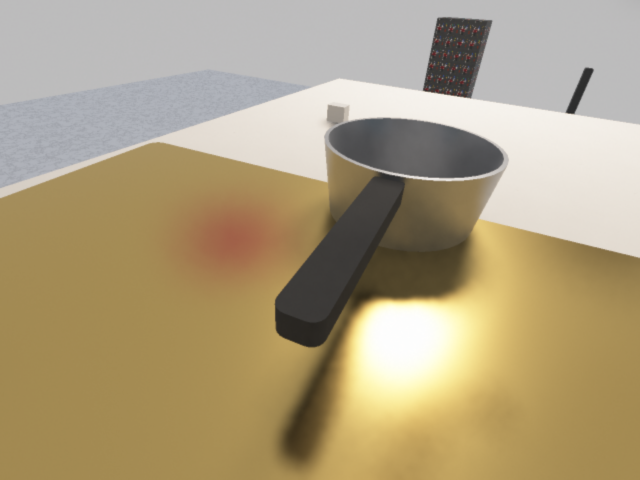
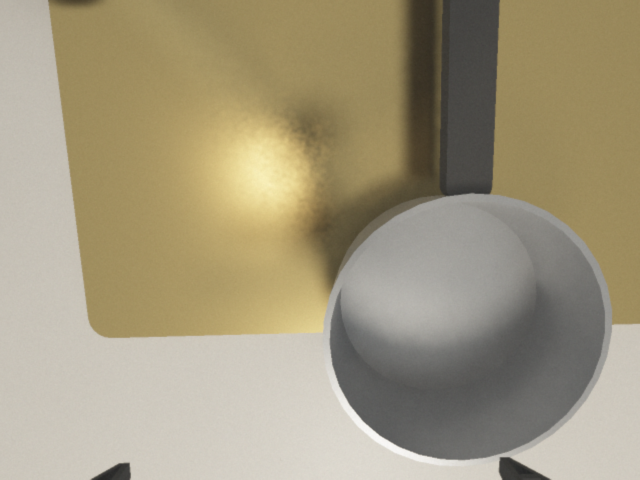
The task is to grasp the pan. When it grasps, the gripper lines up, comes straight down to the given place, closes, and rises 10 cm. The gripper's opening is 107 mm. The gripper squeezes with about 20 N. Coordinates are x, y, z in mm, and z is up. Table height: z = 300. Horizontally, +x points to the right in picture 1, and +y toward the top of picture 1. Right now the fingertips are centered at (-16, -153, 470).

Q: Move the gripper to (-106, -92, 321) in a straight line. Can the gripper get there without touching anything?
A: No
